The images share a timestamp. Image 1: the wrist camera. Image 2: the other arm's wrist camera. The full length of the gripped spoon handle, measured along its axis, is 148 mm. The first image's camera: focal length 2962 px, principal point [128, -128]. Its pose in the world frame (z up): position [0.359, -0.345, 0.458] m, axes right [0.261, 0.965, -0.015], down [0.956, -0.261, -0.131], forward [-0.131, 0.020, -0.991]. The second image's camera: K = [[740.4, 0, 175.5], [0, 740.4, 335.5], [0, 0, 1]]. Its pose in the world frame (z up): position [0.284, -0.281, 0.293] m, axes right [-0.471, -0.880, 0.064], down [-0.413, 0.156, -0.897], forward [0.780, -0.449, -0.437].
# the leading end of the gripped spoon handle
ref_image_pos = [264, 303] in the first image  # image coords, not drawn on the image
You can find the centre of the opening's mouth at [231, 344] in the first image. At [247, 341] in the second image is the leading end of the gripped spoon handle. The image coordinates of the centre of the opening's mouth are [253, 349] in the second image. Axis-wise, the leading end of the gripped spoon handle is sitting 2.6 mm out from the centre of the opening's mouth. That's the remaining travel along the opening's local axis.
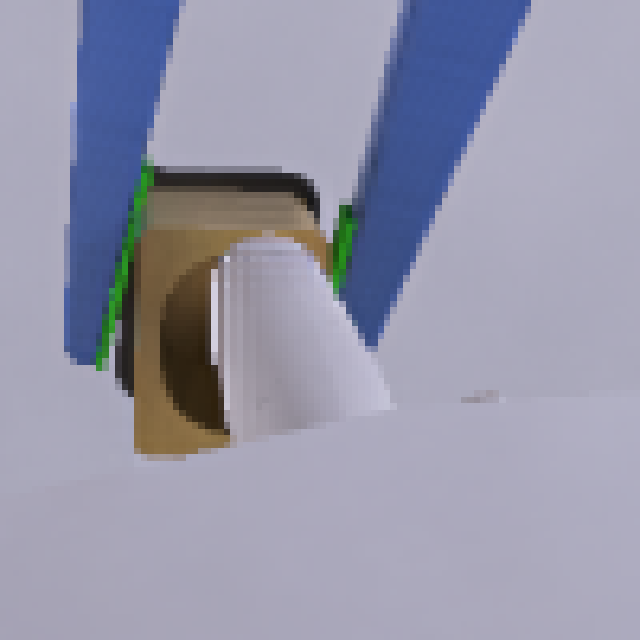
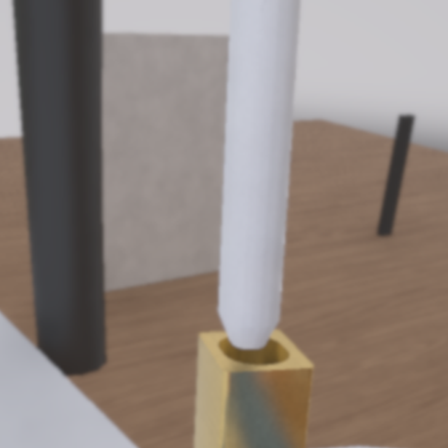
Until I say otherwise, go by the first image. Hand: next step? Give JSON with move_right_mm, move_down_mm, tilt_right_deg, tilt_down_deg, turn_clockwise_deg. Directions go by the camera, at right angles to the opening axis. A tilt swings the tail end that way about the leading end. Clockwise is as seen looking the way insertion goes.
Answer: {"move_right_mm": -2.3, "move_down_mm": 3.2, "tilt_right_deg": 0, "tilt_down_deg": -1, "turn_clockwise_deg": -1}
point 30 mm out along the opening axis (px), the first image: [247, 408]
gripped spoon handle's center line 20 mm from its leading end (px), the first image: [280, 344]
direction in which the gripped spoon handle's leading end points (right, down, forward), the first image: [0.00, 0.01, 1.00]
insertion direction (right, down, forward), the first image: [0.00, 0.03, 1.00]
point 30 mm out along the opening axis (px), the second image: [267, 148]
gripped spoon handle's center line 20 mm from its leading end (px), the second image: [254, 205]
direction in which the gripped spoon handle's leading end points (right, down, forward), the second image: [-0.02, 0.94, 0.34]
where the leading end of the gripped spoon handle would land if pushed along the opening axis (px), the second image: [245, 358]
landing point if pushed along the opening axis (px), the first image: [263, 299]
